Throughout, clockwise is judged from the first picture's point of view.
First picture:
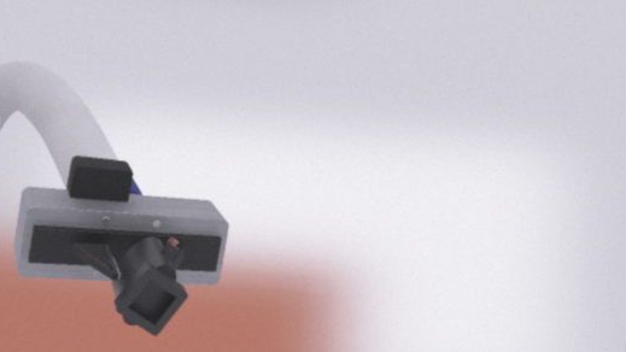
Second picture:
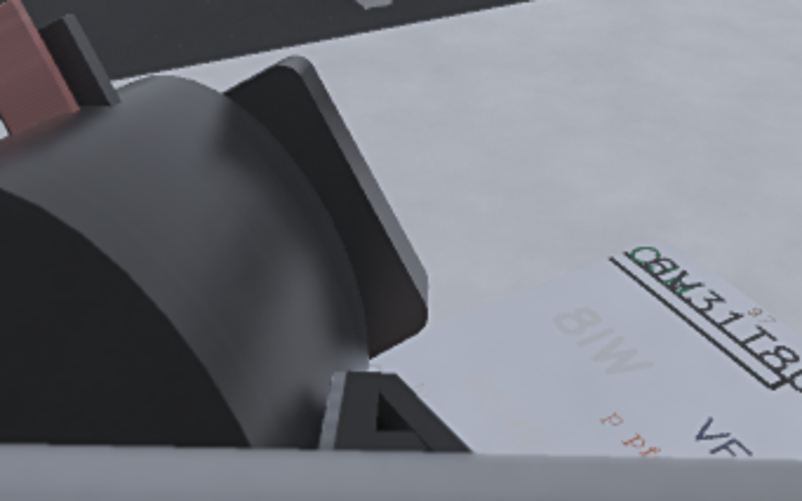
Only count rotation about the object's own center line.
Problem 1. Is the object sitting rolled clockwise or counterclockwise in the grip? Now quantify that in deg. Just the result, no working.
30 deg clockwise
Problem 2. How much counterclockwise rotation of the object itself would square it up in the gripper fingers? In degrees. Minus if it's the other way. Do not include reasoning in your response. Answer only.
30
